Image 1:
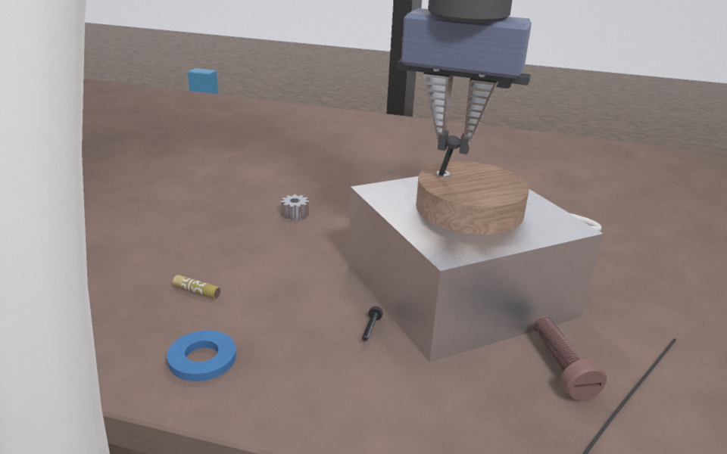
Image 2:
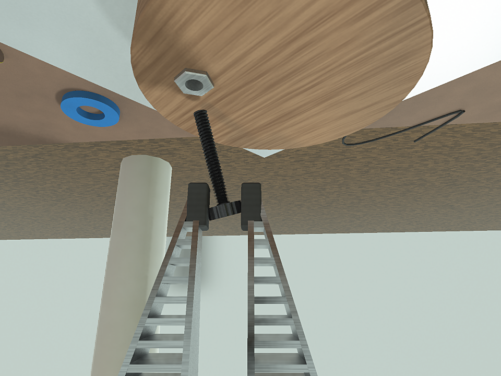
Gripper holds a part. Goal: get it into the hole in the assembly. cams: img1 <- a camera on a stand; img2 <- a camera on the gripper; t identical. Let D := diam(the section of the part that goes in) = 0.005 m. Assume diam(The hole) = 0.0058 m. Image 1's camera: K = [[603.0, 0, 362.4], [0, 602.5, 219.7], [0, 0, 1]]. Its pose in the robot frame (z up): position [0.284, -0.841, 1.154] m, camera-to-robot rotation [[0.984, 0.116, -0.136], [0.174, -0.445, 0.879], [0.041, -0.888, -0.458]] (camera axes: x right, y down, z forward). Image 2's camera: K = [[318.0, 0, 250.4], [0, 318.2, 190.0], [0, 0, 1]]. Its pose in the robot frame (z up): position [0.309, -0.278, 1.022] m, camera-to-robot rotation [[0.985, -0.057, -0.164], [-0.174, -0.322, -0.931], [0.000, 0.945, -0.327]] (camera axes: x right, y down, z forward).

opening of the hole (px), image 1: [443, 172]
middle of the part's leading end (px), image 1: [441, 174]
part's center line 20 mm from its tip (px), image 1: [447, 156]
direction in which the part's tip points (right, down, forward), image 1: [-0.18, 0.67, 0.72]
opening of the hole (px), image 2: [194, 85]
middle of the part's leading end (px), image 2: [200, 112]
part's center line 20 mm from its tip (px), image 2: [214, 167]
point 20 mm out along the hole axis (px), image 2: [190, 141]
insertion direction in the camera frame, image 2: [0.00, -0.95, 0.33]
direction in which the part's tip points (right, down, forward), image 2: [-0.25, -0.97, 0.06]
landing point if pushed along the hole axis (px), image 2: [200, 105]
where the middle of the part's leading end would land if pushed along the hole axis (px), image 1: [440, 177]
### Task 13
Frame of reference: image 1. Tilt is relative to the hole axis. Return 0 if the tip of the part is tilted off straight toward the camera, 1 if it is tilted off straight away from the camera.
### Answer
1
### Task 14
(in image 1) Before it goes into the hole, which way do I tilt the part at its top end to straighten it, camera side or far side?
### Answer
Far side
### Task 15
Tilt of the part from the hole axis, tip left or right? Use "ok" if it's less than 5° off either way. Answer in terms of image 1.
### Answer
left
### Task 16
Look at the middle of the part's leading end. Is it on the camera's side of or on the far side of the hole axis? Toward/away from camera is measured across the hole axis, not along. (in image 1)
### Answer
camera's side
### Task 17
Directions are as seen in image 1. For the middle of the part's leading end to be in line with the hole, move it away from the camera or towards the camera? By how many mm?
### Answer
10.7 mm away
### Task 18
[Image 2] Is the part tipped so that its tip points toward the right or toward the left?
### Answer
Its tip points toward the left.
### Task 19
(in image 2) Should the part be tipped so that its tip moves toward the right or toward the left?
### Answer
Its tip should move toward the right.
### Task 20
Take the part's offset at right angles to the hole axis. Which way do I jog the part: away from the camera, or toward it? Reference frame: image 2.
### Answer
toward
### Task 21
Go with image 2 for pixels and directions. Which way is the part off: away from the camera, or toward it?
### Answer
away
